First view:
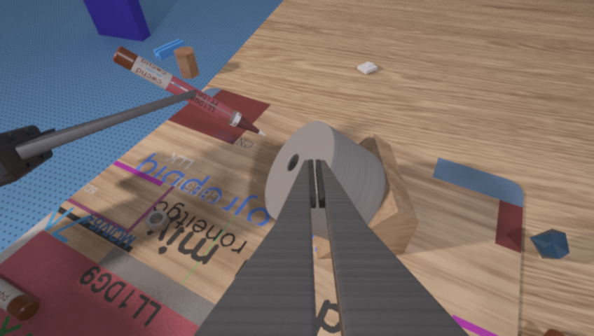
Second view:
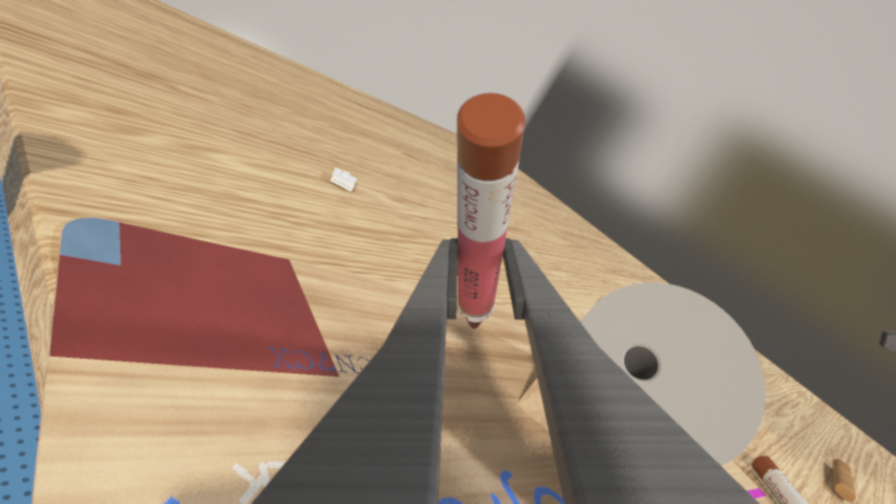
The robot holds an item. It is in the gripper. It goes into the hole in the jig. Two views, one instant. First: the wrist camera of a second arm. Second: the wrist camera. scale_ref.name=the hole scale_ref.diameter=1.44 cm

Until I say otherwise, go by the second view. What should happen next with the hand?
Move the item 0.0701 m right and 0.0133 m down in the image. Then guide it straight in.

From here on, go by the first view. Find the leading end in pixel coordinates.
(265, 135)

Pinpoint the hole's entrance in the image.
(292, 162)

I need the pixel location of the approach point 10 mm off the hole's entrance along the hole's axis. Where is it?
(281, 156)

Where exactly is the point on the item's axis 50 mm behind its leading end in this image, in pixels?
(218, 109)

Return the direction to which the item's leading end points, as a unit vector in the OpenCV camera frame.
[0.78, 0.41, 0.47]

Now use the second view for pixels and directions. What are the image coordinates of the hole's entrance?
(641, 362)

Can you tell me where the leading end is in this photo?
(473, 330)

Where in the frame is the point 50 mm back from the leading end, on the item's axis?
(477, 284)

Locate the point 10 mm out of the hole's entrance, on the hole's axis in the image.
(650, 355)

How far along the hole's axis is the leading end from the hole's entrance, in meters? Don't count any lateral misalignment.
0.0013 m

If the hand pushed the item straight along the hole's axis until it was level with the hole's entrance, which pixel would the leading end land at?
(473, 331)

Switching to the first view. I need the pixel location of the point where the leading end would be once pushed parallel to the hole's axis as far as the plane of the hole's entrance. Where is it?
(266, 136)
